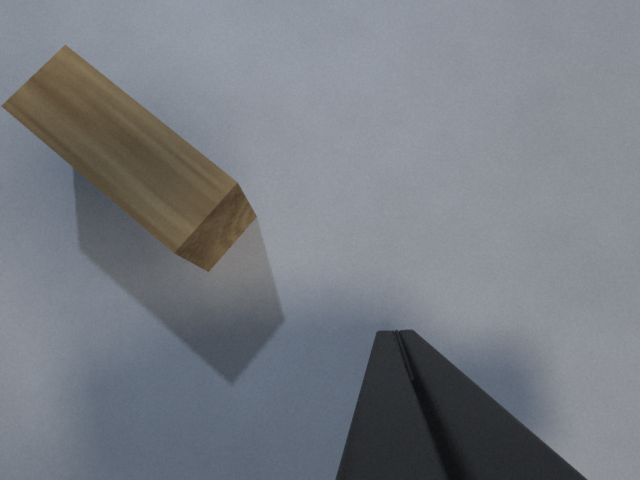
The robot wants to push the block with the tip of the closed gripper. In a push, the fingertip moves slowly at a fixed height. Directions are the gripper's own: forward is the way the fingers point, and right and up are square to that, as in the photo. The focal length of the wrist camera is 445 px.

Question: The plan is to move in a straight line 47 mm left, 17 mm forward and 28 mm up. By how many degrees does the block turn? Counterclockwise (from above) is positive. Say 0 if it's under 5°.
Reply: 0
